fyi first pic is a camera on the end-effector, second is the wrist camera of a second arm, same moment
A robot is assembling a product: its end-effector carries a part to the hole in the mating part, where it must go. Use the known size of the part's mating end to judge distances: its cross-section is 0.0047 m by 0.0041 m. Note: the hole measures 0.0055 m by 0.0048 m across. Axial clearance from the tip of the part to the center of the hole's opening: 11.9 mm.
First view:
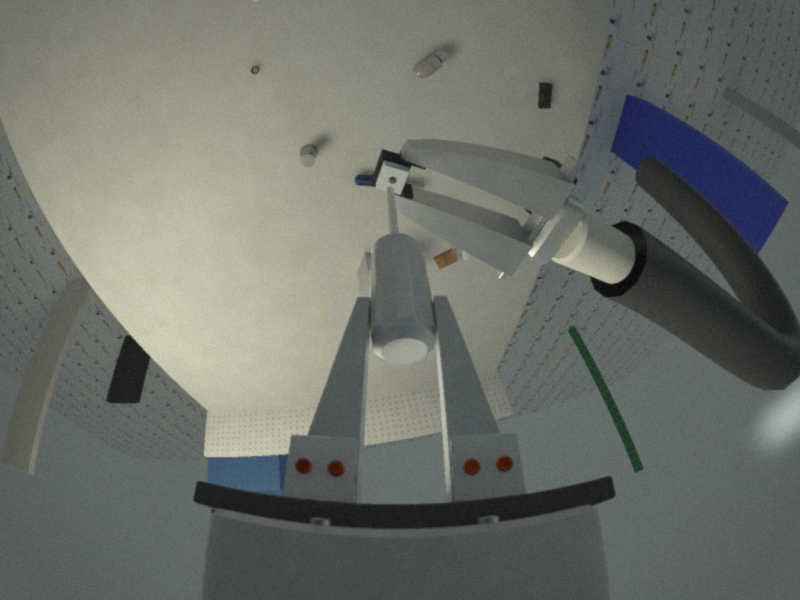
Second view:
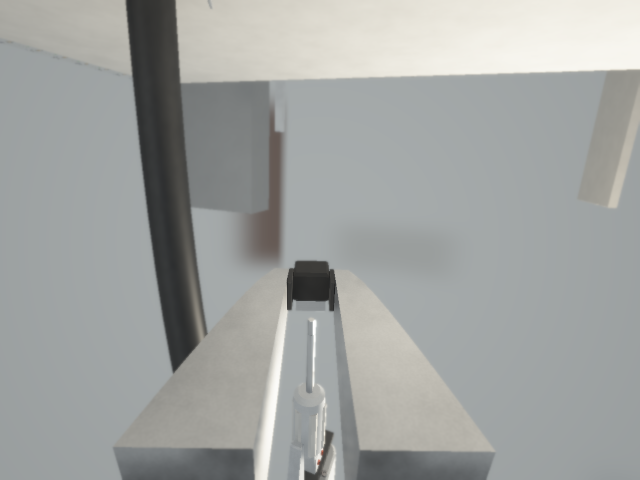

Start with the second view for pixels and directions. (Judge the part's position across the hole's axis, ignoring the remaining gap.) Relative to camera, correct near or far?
Near
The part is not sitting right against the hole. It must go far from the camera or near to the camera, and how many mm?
Near to the camera, by 2.0 mm.
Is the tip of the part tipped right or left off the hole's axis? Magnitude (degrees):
0.0°
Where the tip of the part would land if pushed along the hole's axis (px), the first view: (389, 180)
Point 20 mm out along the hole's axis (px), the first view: (394, 195)
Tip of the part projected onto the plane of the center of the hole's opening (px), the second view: (312, 302)
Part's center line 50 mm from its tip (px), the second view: (309, 384)
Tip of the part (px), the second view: (311, 319)
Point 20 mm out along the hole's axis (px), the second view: (309, 332)
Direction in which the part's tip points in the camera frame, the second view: [0.03, -0.93, -0.36]
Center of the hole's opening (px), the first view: (392, 180)
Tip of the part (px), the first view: (389, 189)
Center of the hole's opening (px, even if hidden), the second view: (310, 303)
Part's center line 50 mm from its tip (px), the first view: (394, 241)
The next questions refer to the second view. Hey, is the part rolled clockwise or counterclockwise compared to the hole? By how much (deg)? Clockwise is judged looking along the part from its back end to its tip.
Hard to tell from this view: somewhere between 16.0° clockwise and 14.0° counterclockwise. I'd look again from closer, or from another side.
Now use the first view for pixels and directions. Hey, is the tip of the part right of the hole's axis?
No
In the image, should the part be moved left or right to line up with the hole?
Right
